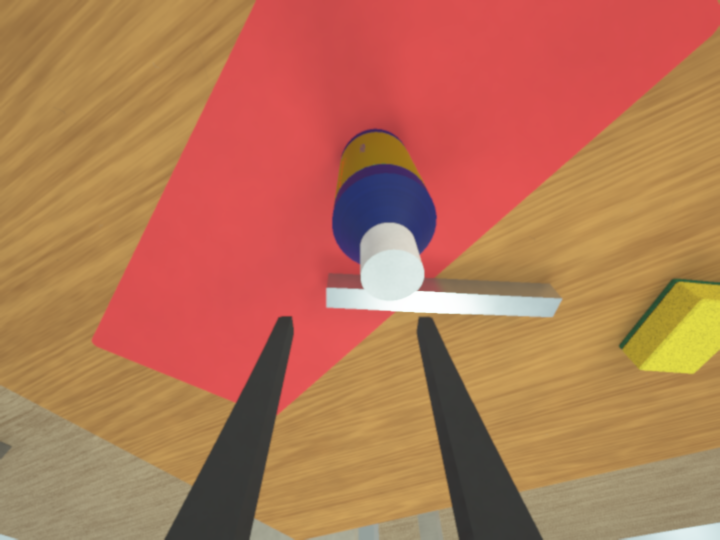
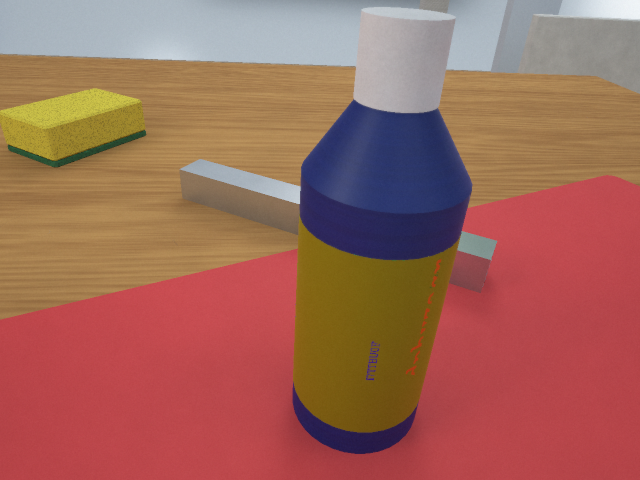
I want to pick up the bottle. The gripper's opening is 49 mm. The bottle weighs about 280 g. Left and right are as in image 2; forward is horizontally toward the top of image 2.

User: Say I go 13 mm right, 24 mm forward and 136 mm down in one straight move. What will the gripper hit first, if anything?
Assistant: The bottle
